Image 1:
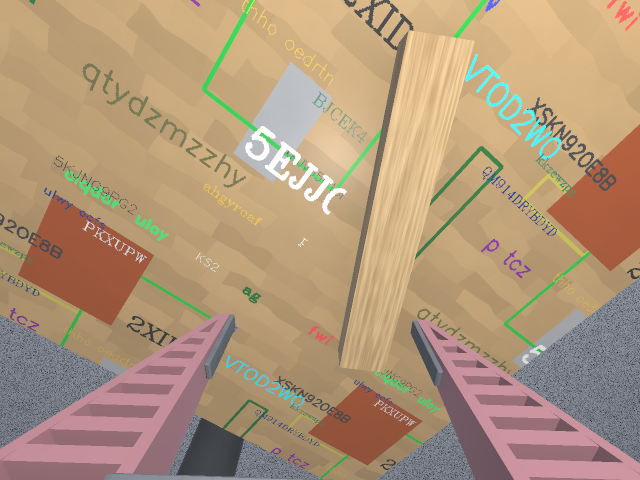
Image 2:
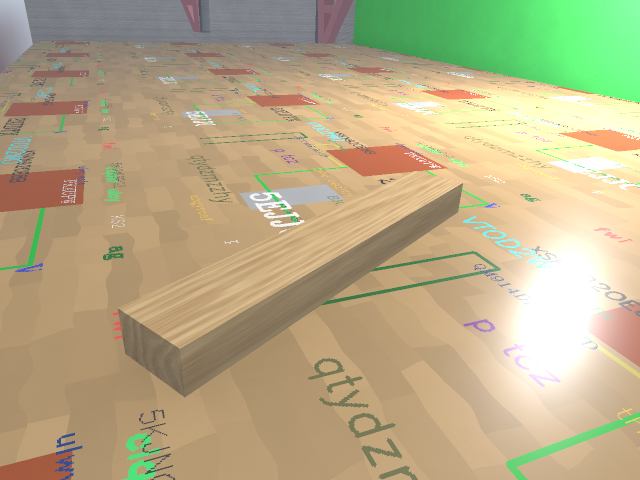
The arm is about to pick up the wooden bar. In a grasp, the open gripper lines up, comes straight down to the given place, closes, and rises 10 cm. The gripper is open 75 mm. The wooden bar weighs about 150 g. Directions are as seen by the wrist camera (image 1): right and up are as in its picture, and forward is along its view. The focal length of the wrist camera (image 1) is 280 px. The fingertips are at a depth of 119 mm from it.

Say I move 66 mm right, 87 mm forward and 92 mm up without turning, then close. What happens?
It's held firmly, and lifts cleanly.

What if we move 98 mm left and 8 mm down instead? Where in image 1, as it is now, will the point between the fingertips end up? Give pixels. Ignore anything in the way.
(94, 343)

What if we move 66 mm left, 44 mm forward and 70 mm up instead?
(208, 181)

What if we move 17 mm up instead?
(323, 283)
